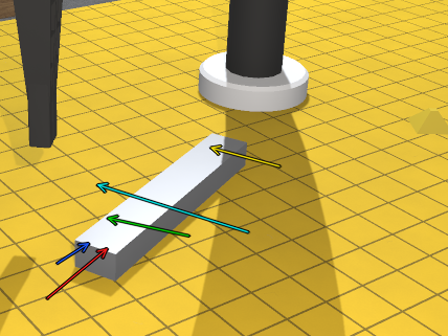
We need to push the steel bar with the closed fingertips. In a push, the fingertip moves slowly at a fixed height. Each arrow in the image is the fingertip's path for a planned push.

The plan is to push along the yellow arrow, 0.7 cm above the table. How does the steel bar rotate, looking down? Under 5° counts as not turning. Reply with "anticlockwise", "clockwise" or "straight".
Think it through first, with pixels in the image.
The push goes from (279, 166) to (211, 147).
In the image, it goes mostly left.
The center of mass is at (169, 198).
The push's line passes above the center of mass.
Pushing left, above the center of mass, turns it counterclockwise.
Answer: anticlockwise
